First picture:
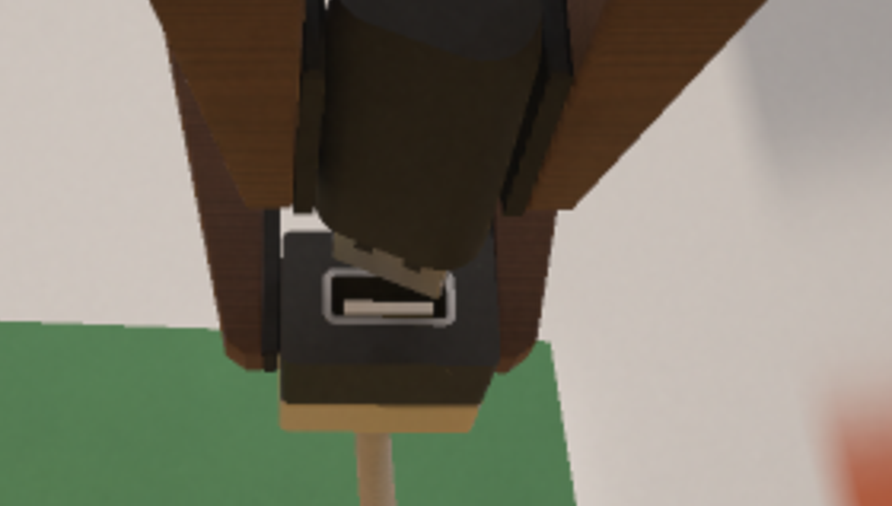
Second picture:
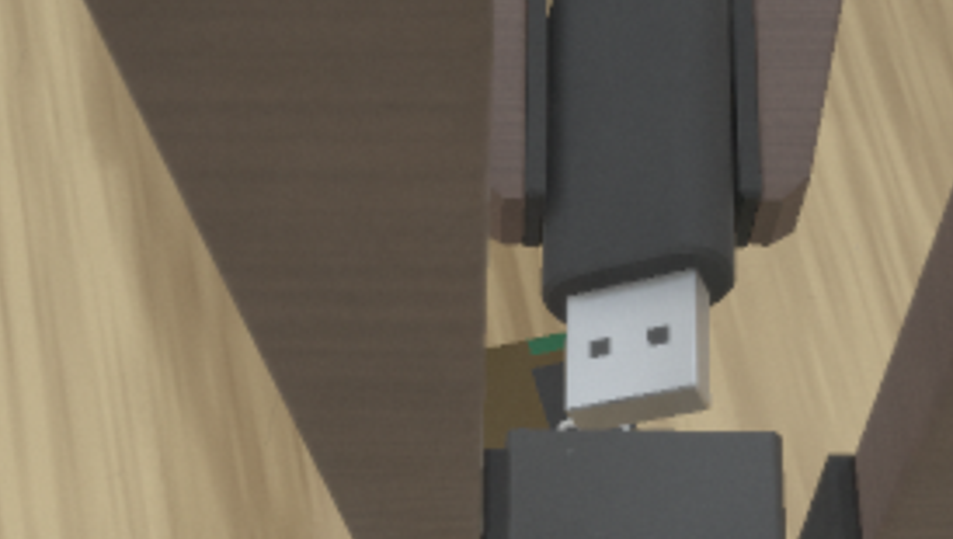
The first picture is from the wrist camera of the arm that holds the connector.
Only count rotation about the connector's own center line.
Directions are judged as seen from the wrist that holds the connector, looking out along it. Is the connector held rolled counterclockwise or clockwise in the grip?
clockwise
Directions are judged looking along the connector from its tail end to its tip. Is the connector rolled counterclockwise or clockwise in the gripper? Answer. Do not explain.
clockwise
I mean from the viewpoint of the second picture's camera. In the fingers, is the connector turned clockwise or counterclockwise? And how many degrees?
counterclockwise, 24°
